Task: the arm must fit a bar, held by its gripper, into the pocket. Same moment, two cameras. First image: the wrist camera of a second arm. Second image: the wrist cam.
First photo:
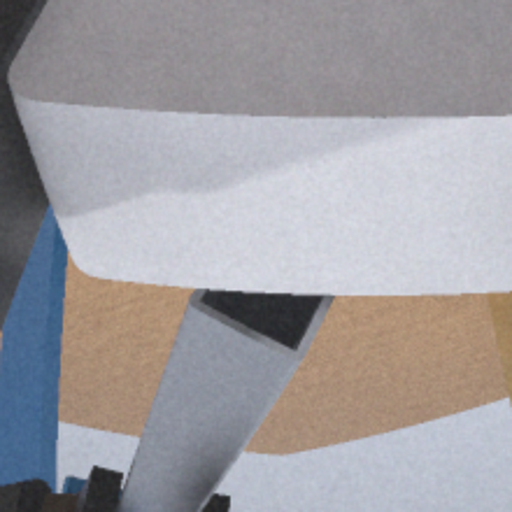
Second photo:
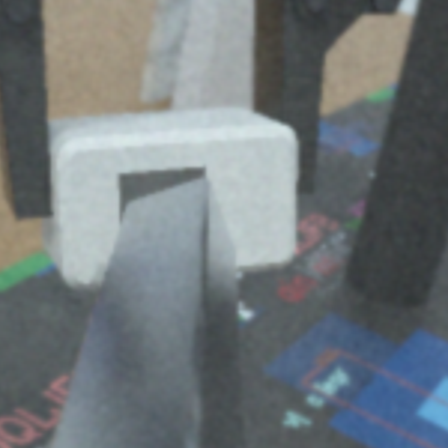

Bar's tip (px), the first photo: (268, 290)
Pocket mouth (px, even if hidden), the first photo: (272, 189)
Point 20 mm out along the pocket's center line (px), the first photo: (285, 291)
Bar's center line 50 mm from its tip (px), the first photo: (199, 429)
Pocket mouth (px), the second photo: (163, 213)
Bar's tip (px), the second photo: (181, 230)
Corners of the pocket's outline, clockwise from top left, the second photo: (118, 173), (205, 166), (206, 252), (121, 261)
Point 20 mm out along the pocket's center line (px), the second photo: (195, 241)
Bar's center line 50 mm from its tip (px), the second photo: (167, 345)
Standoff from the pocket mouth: 17.5 mm
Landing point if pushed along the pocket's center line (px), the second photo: (154, 206)
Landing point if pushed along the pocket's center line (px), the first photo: (255, 199)
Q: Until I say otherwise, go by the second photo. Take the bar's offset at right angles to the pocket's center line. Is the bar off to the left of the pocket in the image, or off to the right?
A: It's off to the left.
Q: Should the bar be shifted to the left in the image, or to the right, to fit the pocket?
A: It should be shifted to the right.
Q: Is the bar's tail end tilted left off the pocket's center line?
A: Yes
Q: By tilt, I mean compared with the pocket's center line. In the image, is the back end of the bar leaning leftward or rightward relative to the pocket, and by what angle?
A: Leftward, 19°
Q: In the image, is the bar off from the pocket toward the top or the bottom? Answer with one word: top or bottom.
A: top
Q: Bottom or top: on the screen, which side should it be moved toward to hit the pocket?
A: bottom
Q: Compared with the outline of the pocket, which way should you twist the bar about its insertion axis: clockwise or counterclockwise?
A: Twist it clockwise.
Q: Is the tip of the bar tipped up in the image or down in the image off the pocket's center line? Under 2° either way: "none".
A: none
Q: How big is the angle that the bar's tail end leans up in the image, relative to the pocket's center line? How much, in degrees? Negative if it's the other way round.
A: -1
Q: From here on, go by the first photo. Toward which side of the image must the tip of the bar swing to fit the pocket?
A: Left
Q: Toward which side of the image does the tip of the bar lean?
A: Right
